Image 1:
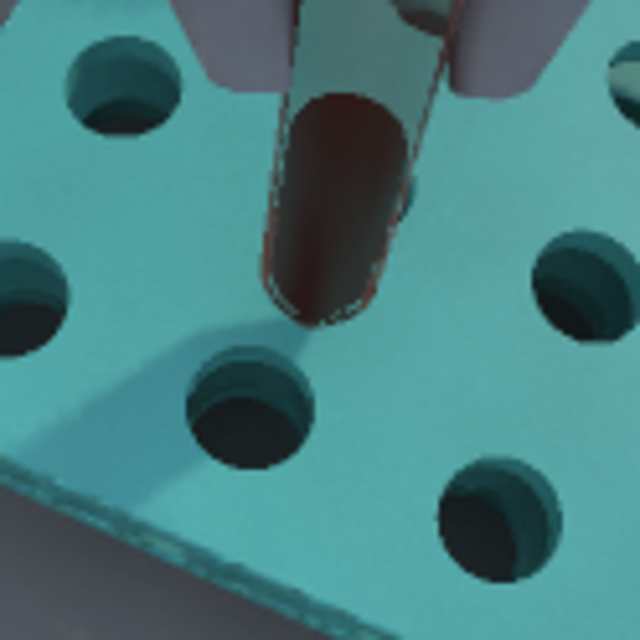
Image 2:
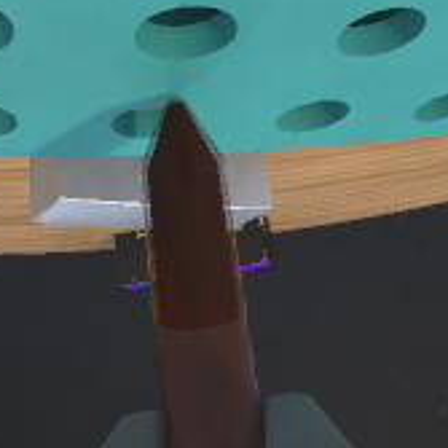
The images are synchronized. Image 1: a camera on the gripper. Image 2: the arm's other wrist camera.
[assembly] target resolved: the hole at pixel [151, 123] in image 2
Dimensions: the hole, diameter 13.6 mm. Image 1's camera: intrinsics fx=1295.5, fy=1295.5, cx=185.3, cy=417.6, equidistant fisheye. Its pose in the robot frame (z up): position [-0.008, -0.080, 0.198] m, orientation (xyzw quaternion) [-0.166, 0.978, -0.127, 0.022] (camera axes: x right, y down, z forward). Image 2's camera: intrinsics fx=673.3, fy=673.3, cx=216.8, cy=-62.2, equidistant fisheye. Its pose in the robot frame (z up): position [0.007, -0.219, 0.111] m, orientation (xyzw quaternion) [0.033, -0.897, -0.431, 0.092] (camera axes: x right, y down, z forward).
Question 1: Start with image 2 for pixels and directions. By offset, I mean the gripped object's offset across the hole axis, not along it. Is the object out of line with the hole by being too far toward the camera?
Yes
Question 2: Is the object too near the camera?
Yes
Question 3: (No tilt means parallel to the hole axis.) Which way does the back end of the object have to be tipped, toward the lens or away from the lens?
Away from the lens
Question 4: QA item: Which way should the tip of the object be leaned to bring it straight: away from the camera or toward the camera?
The tip should be leaned 6° toward the camera.
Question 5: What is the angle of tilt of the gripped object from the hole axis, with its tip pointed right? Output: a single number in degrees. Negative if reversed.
1
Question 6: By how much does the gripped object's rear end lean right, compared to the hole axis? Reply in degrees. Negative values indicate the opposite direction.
-1
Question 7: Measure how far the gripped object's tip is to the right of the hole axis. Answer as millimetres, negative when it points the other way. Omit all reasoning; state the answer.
4.1
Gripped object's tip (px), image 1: (309, 317)
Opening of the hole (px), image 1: (250, 406)
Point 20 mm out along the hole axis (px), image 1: (261, 348)
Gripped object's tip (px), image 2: (175, 101)
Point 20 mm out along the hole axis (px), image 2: (164, 239)
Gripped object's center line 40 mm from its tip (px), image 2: (206, 367)
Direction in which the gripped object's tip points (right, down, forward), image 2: [-0.12, -0.71, 0.70]
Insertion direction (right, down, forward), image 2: [-0.14, -0.78, 0.61]
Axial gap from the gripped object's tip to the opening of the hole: 1.3 mm
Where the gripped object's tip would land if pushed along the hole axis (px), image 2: (174, 93)
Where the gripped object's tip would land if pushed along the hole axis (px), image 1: (308, 321)
